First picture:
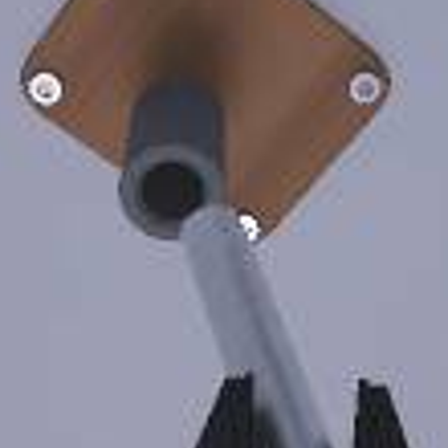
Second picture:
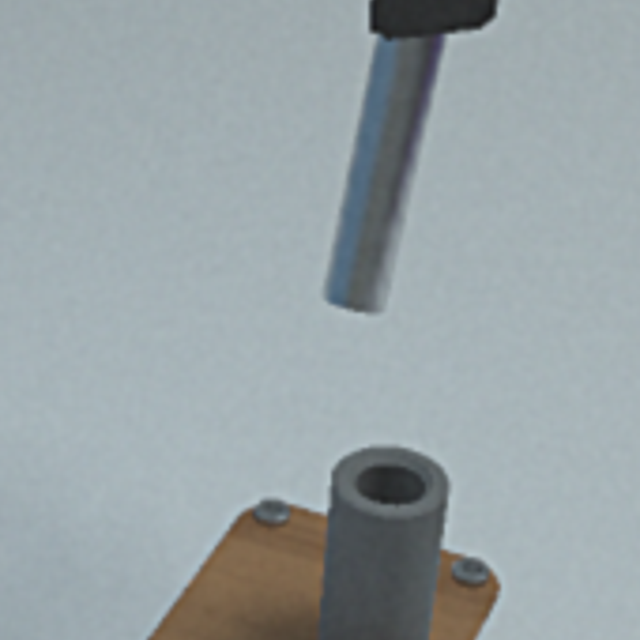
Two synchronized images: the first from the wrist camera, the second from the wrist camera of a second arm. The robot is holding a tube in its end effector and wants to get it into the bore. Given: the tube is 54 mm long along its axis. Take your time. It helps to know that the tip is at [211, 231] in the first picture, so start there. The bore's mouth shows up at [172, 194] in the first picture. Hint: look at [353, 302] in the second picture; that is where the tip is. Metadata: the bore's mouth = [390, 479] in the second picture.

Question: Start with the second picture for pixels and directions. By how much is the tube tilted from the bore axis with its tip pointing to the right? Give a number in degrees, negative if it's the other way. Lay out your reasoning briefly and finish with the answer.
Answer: Tip at [353, 302]
30 mm back along its center line: [402, 77]
If it were straight, that would be at [371, 93]
The difference has a component of 28.7 px to the right
At about 7.83 px/mm, that's 28.7 / 7.83 = 3.7 mm
Its rear end leans asin(3.7 / 30) = 7° that way, so its tip points to the left
Final answer: -7

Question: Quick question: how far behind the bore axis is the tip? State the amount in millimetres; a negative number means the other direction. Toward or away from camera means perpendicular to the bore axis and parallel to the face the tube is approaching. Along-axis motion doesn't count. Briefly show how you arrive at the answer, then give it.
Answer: The second picture: tip at [353, 302], bore at [390, 479]
The first picture: tip at [211, 231], bore at [172, 194]
Let g be the gap along the axis, d the offset away from the second picture's camera, and s the offset to the right in the second picture
s ≈ -7.7 mm
In the second picture it looks 23.1 mm out along the axis: 0.81 g + 0.59 d + 0.01 s = 23.1
In the first picture it looks 6.0 mm across the axis (right is positive): 0.97 d - 0.25 s = 6.0
Solving: g = 25.6 mm, d = 4.2 mm
Final answer: 4.2

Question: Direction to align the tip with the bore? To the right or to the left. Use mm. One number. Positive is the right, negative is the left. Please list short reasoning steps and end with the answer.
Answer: Tip at [353, 302], bore at [390, 479]
Gap along the axis ≈ 25.6 mm
Pushed straight in, it lands at [339, 457]
Its miss has a component of 52.9 px to the left
Scale that way ≈ 6.9 px/mm
Offset = 52.9 / 6.9 = 7.7 mm
Final answer: 7.7

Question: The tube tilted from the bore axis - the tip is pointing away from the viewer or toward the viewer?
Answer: toward
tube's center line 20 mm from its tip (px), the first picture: [247, 326]
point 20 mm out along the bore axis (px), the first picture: [167, 250]
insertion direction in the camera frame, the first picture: [-0.01, -0.53, 0.85]
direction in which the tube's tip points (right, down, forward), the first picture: [-0.25, -0.69, 0.68]
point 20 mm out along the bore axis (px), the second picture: [404, 360]
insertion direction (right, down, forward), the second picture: [-0.07, 0.71, 0.70]
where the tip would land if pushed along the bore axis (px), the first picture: [213, 160]

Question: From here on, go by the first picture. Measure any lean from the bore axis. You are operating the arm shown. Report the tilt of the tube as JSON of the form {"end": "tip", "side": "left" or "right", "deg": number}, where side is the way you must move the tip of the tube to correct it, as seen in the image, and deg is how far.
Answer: {"end": "tip", "side": "right", "deg": 14}

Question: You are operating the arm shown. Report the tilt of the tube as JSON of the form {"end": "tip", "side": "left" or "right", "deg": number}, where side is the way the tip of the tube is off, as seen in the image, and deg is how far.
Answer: {"end": "tip", "side": "left", "deg": 14}
